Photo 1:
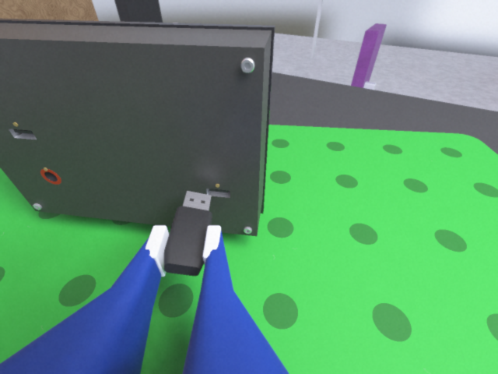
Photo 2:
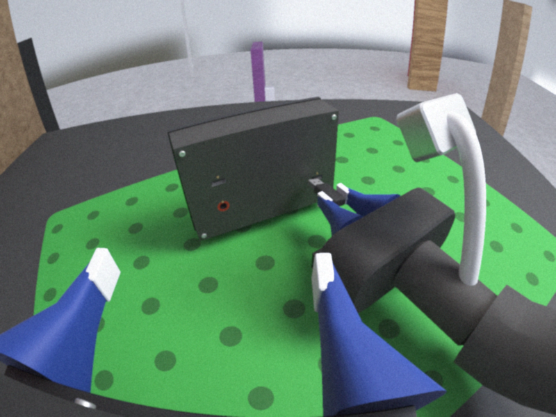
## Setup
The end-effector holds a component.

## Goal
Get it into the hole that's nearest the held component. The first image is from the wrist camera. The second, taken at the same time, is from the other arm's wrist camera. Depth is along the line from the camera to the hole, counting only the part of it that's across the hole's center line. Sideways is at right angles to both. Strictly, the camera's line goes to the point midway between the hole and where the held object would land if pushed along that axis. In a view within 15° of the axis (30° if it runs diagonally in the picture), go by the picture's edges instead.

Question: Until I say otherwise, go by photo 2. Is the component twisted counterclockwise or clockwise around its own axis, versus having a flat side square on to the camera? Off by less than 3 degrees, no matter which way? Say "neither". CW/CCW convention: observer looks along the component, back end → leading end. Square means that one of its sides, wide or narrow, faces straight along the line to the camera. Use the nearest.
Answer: counterclockwise
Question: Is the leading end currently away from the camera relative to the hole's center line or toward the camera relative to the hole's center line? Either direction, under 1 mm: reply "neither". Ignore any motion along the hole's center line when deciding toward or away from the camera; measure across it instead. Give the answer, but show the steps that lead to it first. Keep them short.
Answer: Photo 2: leading end at (312, 181), hole at (316, 177)
Photo 1: leading end at (198, 196), hole at (218, 193)
Let g be the gap along the axis, d the offset away from photo 2's camera, and s the offset to the right in photo 2
s ≈ -5.4 mm
In photo 2 it looks -0.7 mm out along the axis: 0.71 g + 0.7 d + 0.01 s = -0.7
In photo 1 it looks -8.7 mm across the axis (right is positive): 0.82 d + 0.58 s = -8.7
Solving: g = 5.8 mm, d = -6.8 mm
Answer: toward
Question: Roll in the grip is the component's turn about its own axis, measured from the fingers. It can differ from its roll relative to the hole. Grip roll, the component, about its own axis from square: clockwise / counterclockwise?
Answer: clockwise
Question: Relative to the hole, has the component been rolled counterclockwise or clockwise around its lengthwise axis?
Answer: clockwise
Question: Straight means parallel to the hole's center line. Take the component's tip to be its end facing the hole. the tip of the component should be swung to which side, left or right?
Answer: right
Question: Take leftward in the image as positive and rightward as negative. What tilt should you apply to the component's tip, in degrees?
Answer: -6°
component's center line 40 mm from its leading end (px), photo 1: (182, 269)
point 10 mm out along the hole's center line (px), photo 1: (213, 206)
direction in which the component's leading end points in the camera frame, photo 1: [0.00, -0.66, 0.75]
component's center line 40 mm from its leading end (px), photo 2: (340, 203)
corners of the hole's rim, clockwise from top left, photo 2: (311, 177), (322, 174), (322, 178), (311, 181)
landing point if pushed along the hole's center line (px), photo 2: (309, 178)
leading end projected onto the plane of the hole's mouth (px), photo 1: (202, 188)
